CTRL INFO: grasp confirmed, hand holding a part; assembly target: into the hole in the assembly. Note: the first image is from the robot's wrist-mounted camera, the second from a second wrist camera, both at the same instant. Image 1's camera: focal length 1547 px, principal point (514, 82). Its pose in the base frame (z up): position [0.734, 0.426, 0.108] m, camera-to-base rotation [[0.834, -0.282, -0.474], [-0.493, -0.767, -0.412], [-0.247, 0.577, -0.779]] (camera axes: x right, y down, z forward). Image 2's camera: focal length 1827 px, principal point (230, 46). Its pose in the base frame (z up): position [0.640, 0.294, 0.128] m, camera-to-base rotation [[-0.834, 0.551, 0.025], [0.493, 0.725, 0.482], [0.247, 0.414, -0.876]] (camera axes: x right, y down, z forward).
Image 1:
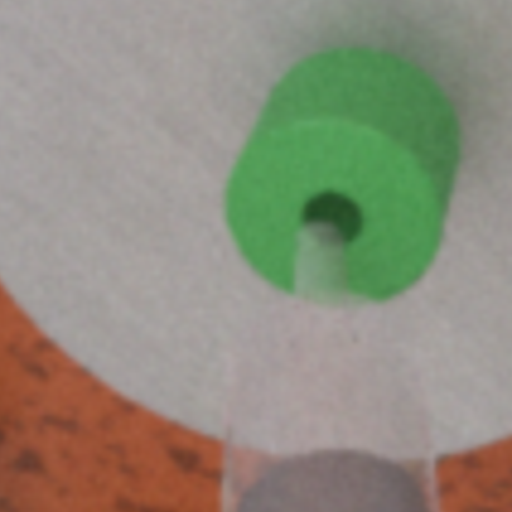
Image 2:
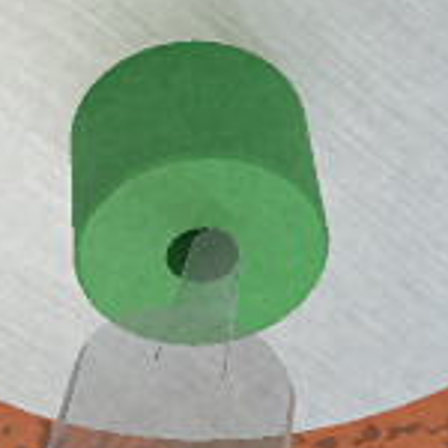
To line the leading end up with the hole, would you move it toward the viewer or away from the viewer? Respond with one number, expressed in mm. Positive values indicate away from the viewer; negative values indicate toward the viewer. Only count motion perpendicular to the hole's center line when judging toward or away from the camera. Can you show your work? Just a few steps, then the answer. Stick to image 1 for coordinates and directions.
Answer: Image 1: leading end at (319, 239), hole at (332, 218)
Image 2: leading end at (217, 249), hole at (202, 255)
Let g be the gap along the axis, d the offset away from image 1's camera, and s the offset to the right in image 1
s ≈ -0.5 mm
In image 1 it looks 2.0 mm out along the axis: 0.56 g + 0.83 d = 2.0
In image 2 it looks -0.3 mm out along the axis: 0.66 g - 0.68 d - 0.31 s = -0.3
Solving: g = 1.1 mm, d = 1.7 mm
=> -1.7
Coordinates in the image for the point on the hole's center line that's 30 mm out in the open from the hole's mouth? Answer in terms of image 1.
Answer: (250, 447)
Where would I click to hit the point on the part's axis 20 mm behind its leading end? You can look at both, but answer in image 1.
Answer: (326, 399)
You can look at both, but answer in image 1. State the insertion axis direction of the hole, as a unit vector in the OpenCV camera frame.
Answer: [0.09, -0.45, 0.89]
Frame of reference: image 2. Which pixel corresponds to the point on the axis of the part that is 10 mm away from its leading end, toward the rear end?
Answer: (197, 335)
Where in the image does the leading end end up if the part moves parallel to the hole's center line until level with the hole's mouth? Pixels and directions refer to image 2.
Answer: (216, 239)
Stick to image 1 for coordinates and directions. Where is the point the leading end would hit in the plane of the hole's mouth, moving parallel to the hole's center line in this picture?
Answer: (321, 232)
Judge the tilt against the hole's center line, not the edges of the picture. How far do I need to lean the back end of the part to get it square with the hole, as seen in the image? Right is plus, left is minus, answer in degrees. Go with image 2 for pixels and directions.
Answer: 12°
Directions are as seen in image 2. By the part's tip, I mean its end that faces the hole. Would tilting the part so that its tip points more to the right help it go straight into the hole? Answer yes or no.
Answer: no
